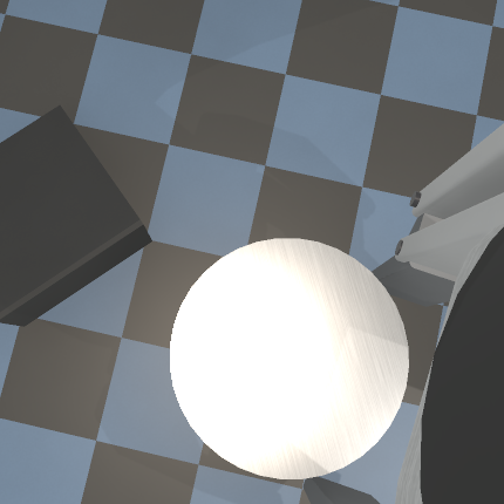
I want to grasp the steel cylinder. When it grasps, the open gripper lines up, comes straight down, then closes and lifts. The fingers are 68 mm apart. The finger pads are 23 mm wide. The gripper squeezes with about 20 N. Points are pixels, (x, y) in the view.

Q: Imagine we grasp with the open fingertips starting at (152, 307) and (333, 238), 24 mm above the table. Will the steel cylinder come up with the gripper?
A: No
